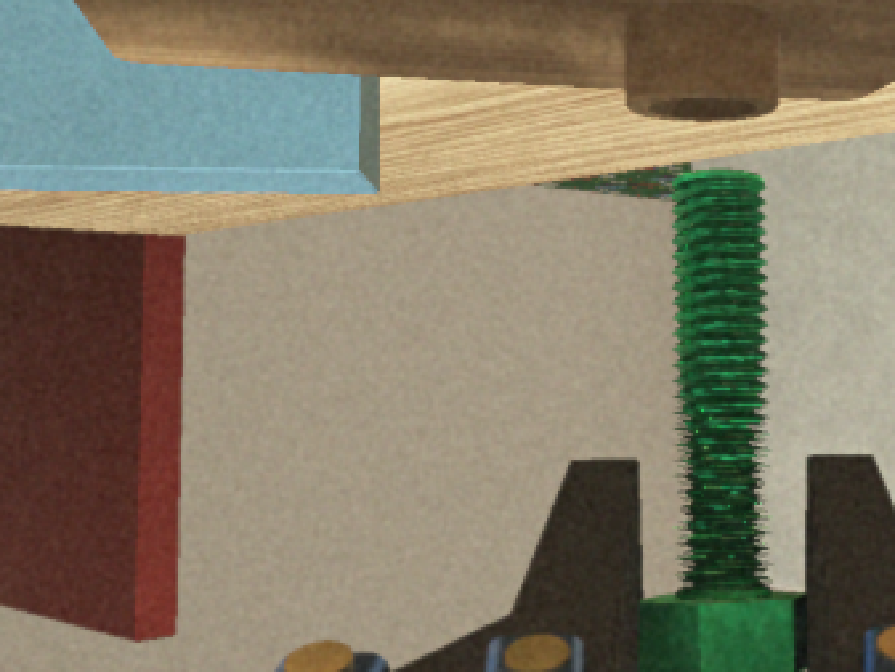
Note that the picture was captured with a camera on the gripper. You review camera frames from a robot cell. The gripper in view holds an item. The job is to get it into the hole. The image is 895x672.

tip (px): (718, 179)
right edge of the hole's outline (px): (756, 108)
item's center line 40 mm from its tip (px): (723, 573)
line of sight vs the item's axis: 76 degrees
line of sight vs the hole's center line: 79 degrees
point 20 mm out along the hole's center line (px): (704, 301)
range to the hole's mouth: 14.0 cm
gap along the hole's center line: 7.2 mm
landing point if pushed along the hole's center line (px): (717, 110)
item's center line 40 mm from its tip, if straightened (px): (721, 569)
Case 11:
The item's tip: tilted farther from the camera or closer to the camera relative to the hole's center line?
farther
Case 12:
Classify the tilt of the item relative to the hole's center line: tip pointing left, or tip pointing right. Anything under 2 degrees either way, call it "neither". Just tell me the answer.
neither
